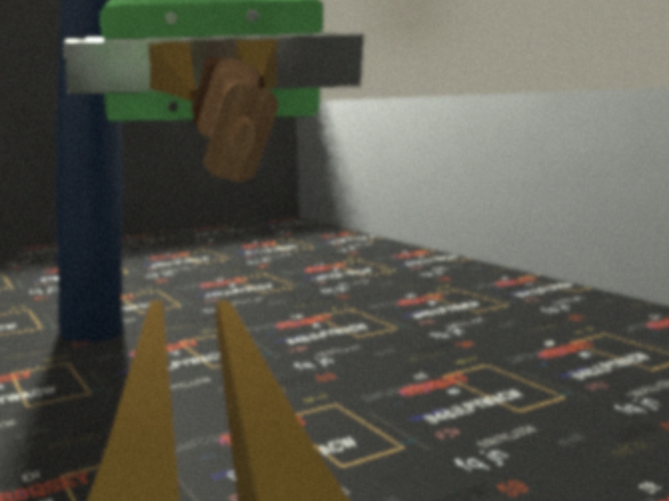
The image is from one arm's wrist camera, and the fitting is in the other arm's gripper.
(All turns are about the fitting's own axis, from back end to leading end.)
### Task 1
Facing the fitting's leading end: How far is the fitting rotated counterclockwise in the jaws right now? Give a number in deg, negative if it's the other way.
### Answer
-17
